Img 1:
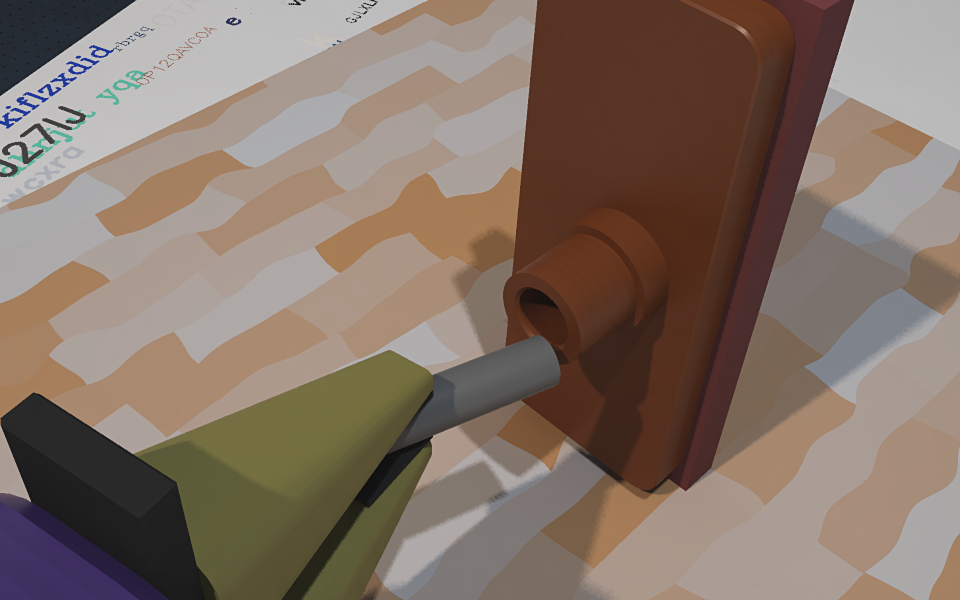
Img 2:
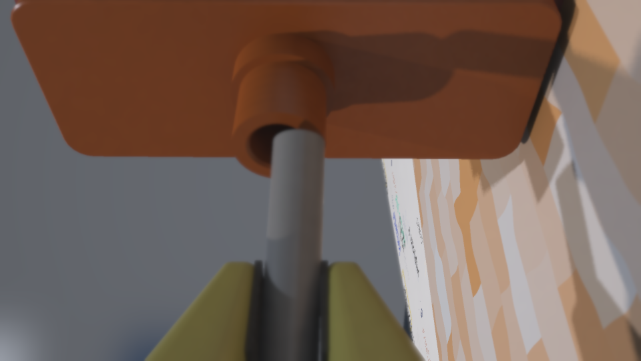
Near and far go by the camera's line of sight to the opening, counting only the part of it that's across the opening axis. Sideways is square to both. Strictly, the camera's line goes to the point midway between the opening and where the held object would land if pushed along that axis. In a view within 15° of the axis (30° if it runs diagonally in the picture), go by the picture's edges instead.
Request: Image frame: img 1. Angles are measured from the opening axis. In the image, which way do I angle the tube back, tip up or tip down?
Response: Tip up

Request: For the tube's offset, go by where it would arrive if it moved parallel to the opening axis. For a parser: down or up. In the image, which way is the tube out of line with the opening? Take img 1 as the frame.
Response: down

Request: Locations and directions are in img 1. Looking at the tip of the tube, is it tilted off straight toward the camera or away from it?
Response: Toward
